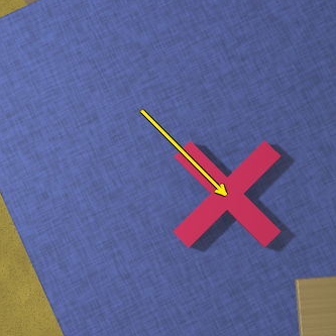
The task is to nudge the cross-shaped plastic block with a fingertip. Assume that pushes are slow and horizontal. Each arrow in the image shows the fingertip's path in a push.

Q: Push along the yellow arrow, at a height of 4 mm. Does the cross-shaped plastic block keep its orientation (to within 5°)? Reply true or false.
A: true
